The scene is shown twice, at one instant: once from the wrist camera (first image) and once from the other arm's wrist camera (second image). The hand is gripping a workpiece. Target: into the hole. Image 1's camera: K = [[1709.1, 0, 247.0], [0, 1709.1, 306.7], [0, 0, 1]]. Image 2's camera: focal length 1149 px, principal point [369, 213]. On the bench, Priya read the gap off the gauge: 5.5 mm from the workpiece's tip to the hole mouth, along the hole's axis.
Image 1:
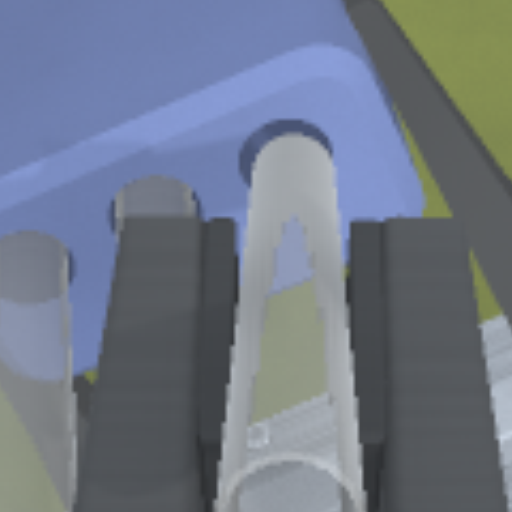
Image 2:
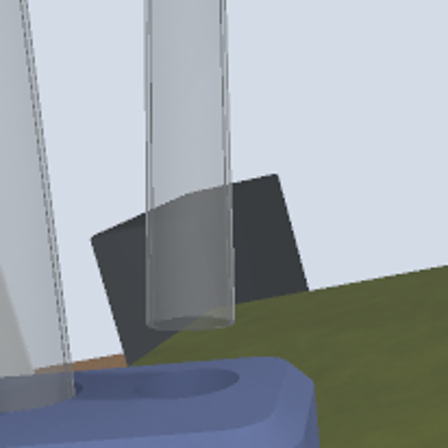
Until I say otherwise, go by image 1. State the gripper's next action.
Swing the workpiece's rear end 3.2° right and 21.7° away from the camera, pivoting on its tip. Shift the workpiece 2 mm away from the camera. Then slide it straight in.
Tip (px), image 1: [293, 174]
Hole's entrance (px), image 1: [285, 159]
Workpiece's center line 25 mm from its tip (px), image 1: [292, 237]
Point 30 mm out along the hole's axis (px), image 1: [326, 332]
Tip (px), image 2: [191, 323]
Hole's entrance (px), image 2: [187, 383]
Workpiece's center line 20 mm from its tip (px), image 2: [187, 131]
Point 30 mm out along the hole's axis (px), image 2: [153, 76]
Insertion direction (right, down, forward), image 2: [0.08, 0.99, 0.13]
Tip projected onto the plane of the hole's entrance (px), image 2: [197, 378]
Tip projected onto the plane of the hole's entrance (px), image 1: [286, 146]
